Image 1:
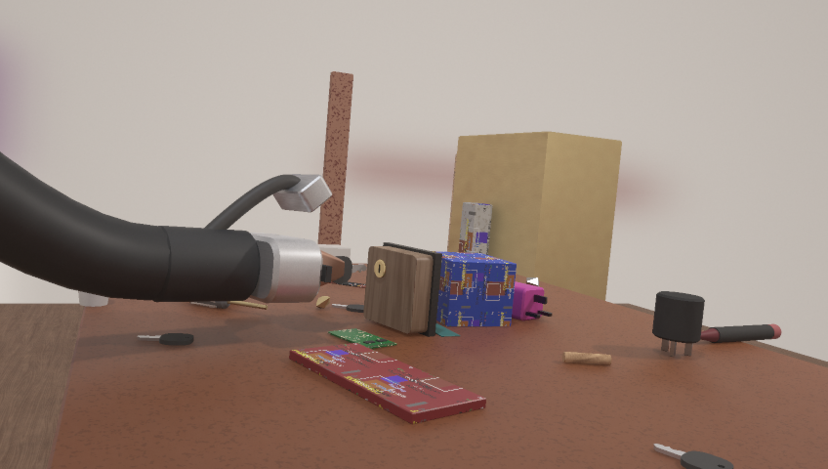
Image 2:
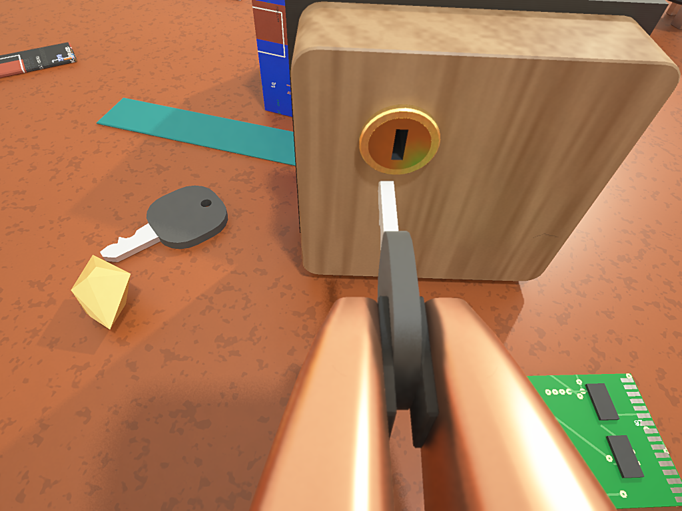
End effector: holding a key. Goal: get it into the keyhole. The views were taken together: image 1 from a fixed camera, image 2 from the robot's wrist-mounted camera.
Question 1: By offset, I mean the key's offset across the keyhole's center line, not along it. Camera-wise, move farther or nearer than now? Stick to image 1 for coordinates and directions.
Nearer

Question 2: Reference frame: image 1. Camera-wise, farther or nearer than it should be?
Farther

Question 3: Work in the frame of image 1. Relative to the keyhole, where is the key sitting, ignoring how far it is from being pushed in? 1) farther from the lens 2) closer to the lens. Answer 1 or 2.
1
